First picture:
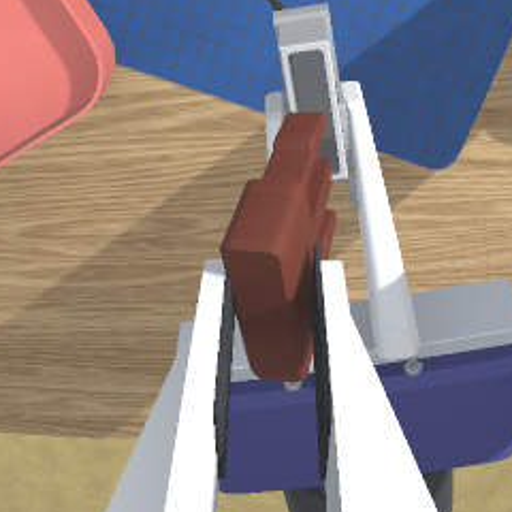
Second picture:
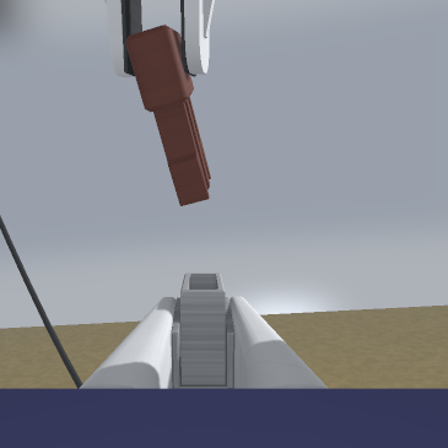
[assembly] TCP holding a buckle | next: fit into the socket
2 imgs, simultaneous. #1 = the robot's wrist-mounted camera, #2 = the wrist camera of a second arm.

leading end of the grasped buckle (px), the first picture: (313,168)
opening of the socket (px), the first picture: (314,115)
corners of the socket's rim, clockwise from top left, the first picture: (286,53), (322,48), (341,174), (307,179)
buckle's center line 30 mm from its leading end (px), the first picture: (278,280)
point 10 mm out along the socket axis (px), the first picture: (316,131)
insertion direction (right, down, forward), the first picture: [0.03, -0.38, 0.92]
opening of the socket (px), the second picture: (202,280)
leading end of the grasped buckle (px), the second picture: (196,190)
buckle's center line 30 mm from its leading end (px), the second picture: (164,73)
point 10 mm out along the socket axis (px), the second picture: (202,244)
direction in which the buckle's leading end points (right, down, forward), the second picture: [0.27, 0.89, 0.36]
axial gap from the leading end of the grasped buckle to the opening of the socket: 24.5 mm
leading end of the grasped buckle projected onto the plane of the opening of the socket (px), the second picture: (197,281)
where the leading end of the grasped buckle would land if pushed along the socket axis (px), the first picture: (309,124)

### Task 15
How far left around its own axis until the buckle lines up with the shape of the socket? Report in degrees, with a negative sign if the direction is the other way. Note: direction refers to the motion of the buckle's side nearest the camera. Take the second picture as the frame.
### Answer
-3

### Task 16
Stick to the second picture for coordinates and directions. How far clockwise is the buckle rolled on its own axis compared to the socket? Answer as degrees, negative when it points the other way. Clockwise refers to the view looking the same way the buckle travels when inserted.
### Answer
3

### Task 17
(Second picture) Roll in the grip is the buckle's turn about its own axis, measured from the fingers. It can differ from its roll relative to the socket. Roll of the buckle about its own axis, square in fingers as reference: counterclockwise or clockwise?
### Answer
counterclockwise

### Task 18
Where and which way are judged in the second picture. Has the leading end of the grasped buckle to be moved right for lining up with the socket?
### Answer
yes

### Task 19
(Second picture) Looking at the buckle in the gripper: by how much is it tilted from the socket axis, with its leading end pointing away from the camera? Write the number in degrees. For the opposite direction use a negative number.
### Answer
13

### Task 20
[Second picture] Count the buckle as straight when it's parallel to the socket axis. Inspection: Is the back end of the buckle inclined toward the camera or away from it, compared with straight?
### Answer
The back end is inclined 13° toward the camera.

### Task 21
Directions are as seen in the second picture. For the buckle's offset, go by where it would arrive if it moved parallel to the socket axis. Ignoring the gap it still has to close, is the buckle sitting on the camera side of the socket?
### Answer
Yes

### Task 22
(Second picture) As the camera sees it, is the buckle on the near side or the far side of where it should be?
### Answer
the near side

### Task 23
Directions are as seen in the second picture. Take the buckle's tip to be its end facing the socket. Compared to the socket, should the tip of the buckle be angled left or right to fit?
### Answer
Left.

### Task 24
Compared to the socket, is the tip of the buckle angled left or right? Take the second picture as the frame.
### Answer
Right.

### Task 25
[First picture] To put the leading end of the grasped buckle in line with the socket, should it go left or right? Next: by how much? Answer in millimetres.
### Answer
right, 1.3 mm

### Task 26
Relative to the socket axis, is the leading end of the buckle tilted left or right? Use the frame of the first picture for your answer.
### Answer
right
